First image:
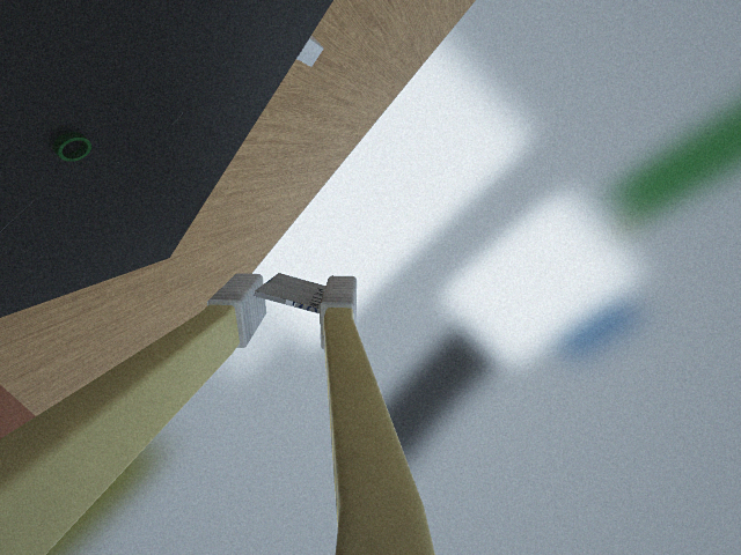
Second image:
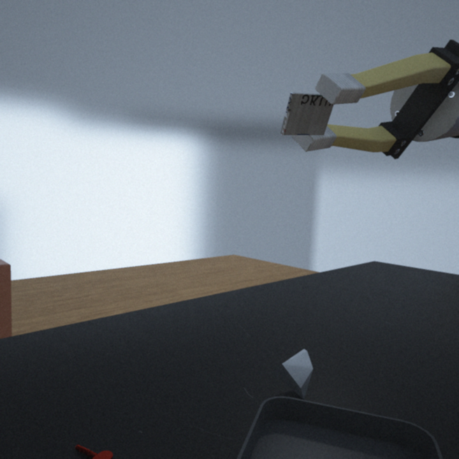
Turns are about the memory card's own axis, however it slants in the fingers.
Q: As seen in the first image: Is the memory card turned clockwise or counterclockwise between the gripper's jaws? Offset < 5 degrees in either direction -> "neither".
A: clockwise
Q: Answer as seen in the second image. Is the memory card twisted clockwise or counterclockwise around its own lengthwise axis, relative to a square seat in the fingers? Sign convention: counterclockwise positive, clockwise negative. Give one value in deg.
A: 15
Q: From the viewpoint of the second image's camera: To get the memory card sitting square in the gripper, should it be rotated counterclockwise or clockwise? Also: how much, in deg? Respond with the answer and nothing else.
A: 15 degrees clockwise
